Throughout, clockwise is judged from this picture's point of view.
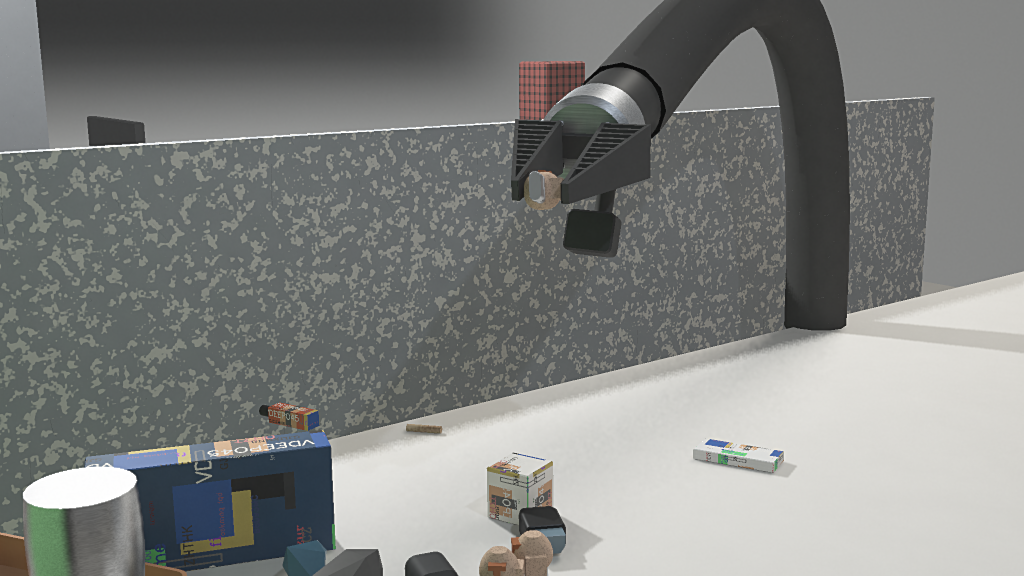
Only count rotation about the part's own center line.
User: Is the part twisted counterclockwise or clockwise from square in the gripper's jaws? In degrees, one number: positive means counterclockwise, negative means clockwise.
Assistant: +7.5
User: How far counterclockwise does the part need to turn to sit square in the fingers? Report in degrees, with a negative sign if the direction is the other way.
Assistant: -7.5
